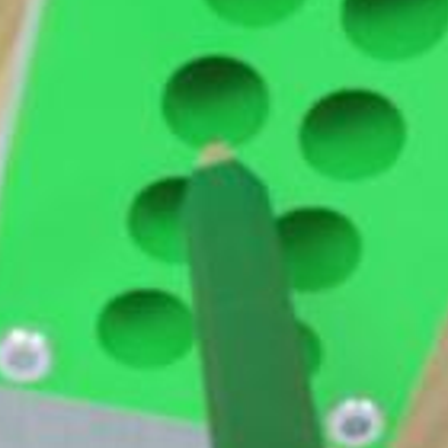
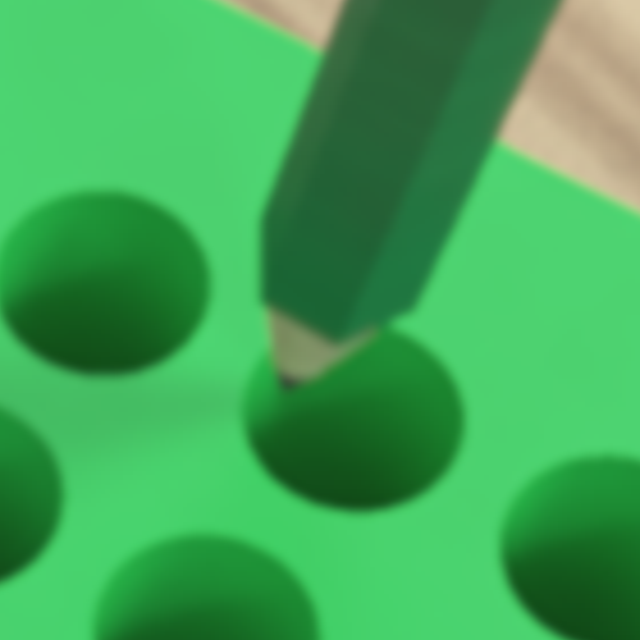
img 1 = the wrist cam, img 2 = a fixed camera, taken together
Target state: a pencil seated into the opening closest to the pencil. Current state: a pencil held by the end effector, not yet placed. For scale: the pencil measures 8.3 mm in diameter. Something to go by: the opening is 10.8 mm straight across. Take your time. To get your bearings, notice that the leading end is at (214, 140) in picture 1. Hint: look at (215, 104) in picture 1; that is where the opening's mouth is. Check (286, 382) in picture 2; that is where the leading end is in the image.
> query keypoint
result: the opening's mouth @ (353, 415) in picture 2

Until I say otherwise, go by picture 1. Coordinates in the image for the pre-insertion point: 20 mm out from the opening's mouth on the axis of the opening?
(220, 213)
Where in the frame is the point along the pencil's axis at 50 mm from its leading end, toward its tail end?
(264, 431)
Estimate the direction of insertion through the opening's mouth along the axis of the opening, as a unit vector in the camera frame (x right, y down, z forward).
[-0.05, -0.57, 0.82]
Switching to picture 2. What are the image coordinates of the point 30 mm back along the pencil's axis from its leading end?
(423, 62)
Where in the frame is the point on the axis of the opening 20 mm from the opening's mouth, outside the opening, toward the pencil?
(418, 187)
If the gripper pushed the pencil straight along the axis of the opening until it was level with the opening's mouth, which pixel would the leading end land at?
(283, 394)
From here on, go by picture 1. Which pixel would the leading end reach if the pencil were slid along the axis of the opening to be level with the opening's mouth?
(214, 134)
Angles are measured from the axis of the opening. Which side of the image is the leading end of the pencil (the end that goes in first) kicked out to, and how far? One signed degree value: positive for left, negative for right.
3°
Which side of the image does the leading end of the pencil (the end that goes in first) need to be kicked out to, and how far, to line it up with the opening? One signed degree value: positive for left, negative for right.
-3°
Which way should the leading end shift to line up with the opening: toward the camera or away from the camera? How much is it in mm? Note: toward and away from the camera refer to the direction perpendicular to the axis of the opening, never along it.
Toward, 3 mm
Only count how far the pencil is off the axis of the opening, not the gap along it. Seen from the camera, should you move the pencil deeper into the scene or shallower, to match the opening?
Shallower
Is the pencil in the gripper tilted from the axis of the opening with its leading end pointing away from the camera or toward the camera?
Away
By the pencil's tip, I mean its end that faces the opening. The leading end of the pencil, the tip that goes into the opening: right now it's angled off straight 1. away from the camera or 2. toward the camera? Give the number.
1
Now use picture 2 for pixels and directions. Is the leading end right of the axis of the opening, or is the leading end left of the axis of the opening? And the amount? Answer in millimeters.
Left, 3 mm
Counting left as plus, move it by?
-3 mm
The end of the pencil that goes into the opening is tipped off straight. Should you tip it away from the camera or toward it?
toward
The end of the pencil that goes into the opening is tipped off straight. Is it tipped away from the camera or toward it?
away
